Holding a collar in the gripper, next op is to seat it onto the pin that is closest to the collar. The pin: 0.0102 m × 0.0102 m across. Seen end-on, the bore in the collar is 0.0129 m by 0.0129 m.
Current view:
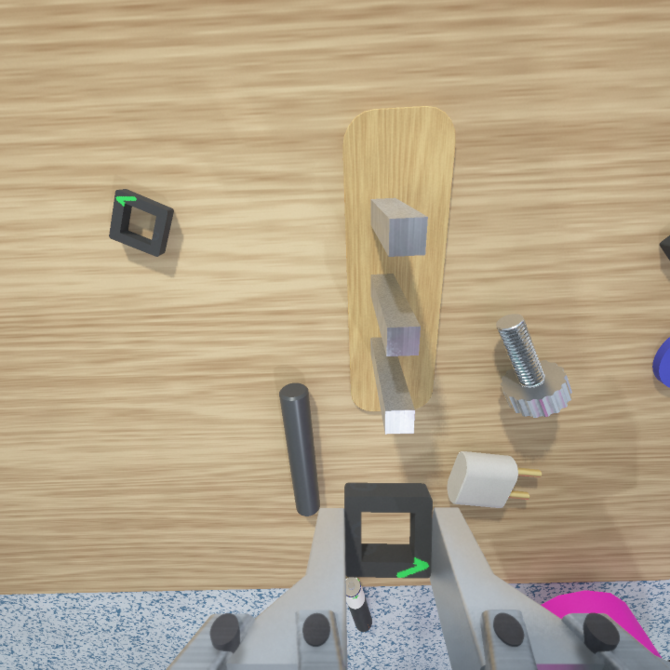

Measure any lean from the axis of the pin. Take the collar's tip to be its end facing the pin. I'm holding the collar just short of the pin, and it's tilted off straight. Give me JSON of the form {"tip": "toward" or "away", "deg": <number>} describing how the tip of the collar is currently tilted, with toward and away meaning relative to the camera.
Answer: {"tip": "away", "deg": 20}
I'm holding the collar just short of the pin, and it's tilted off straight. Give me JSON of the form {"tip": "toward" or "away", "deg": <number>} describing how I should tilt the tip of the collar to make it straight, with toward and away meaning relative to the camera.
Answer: {"tip": "toward", "deg": 20}
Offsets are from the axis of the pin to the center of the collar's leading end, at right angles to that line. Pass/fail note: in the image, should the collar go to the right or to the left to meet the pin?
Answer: To the right
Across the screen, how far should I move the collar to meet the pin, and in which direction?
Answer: 10 mm to the right
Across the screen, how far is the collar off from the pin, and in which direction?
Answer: 10 mm to the left
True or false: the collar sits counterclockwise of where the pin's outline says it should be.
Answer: False.
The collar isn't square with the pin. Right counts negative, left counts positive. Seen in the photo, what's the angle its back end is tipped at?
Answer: -3°
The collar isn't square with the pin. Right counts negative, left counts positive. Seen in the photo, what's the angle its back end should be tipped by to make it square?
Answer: 3°
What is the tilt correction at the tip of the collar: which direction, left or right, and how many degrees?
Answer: Right, 3°
